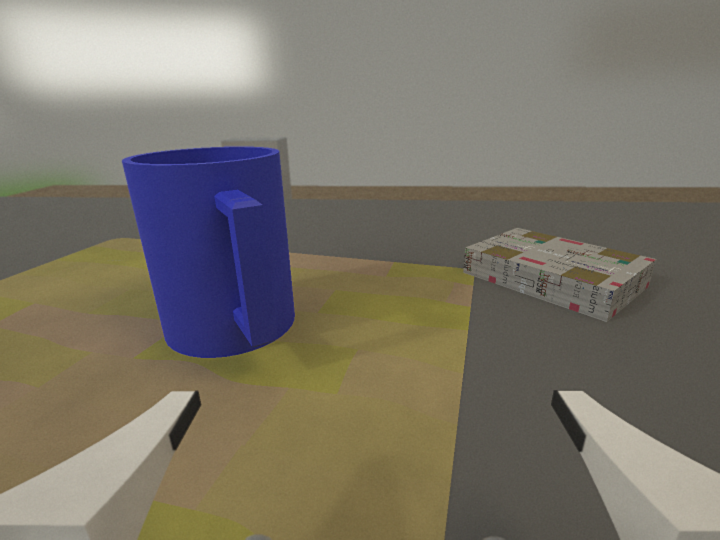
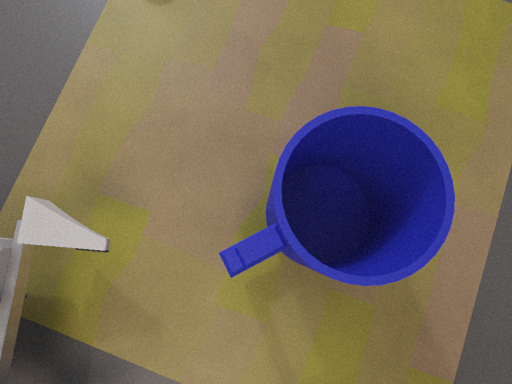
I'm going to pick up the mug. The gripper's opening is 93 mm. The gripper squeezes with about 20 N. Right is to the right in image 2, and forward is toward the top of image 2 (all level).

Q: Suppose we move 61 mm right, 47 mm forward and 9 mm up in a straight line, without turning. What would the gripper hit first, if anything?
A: Nothing
